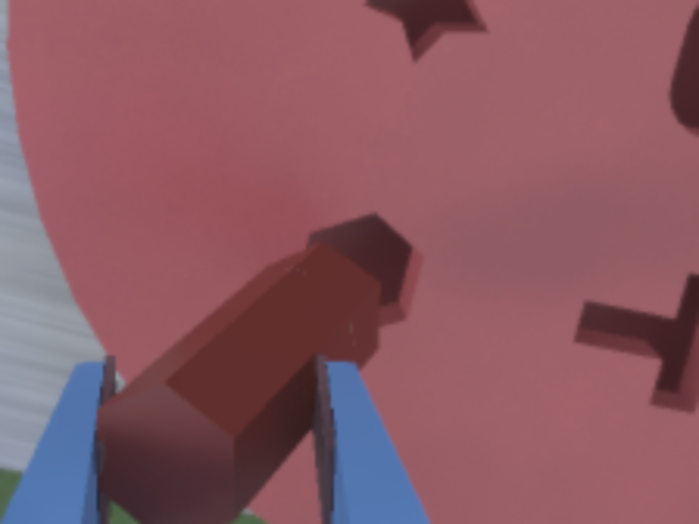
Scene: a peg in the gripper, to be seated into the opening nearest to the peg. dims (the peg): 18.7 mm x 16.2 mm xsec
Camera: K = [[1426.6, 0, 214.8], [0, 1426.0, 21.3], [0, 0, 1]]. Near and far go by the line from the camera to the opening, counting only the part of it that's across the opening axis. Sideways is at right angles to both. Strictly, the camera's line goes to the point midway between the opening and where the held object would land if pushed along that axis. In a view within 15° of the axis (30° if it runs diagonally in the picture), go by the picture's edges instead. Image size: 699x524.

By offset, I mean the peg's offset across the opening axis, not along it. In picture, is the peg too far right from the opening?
No
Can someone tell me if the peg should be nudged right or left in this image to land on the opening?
It should be nudged right.
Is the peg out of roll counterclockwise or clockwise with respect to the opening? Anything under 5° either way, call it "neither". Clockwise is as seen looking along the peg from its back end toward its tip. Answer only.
Counterclockwise
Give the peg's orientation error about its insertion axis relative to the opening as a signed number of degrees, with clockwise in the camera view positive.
-13°
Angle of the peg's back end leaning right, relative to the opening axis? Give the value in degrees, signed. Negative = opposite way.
-26
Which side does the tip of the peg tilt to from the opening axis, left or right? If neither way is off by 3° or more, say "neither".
Right
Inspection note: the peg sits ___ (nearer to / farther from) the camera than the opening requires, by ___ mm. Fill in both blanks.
Nearer to, 3.9 mm
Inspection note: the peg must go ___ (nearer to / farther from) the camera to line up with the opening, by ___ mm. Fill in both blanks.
Farther from, 3.9 mm
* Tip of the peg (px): (322, 306)
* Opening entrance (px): (358, 276)
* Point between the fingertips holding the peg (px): (215, 394)
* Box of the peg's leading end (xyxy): [267, 244, 379, 368]
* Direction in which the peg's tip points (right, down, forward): [0.42, -0.17, 0.89]
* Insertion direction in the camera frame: [-0.05, -0.18, 0.98]
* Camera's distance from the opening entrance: 21.4 cm
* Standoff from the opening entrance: 14.9 mm
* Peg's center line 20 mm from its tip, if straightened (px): (343, 367)
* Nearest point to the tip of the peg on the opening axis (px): (375, 315)
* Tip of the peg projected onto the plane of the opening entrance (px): (309, 268)
